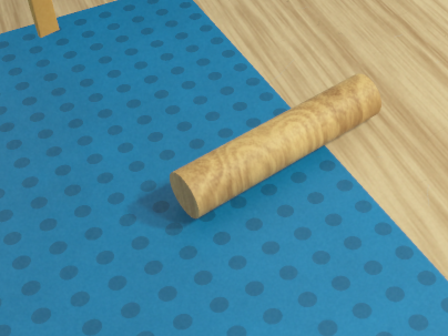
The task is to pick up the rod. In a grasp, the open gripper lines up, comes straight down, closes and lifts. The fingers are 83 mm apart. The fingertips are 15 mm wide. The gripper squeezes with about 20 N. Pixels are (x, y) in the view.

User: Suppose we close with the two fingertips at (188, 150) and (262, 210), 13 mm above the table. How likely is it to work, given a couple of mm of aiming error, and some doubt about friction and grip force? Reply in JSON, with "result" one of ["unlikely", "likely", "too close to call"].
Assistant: {"result": "likely"}
